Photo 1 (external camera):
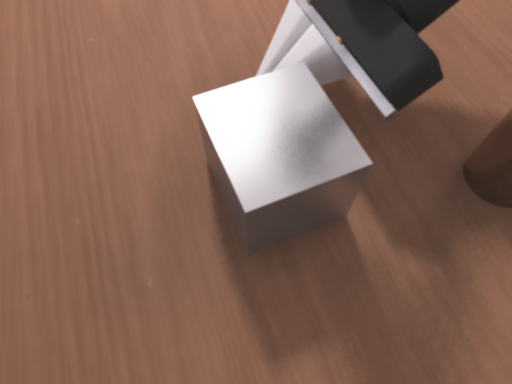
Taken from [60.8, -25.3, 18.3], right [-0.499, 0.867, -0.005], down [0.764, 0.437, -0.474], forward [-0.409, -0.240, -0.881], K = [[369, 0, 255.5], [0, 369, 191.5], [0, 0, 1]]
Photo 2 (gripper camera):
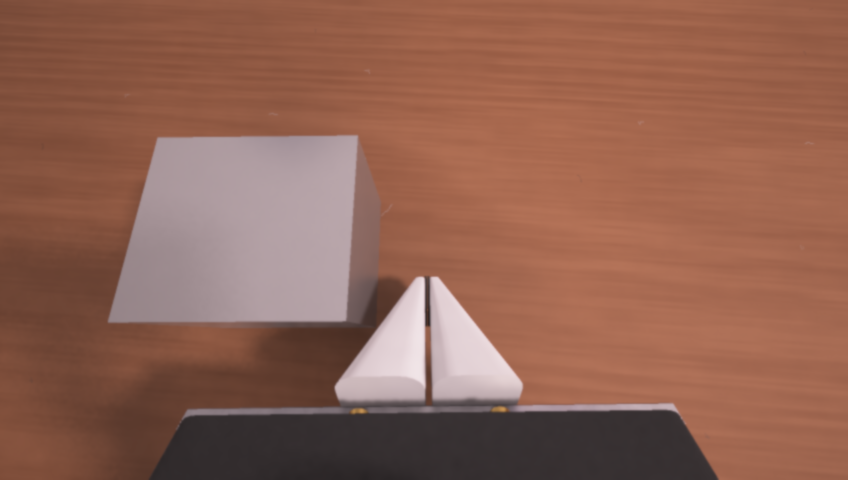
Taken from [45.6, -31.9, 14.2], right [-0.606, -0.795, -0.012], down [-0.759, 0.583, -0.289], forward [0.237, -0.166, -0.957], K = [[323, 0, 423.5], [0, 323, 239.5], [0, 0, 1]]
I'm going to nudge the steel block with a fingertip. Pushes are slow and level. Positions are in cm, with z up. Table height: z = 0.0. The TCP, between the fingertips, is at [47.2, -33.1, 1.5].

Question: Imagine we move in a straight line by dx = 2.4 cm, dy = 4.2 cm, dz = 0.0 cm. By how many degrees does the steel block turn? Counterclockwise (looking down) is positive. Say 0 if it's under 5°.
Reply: -39

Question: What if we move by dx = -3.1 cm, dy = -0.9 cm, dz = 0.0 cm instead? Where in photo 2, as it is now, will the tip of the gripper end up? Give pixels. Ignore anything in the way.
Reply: [497, 336]

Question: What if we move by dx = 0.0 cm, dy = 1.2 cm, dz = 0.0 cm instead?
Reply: [403, 303]

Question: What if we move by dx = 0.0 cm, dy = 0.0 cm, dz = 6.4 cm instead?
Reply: [426, 235]
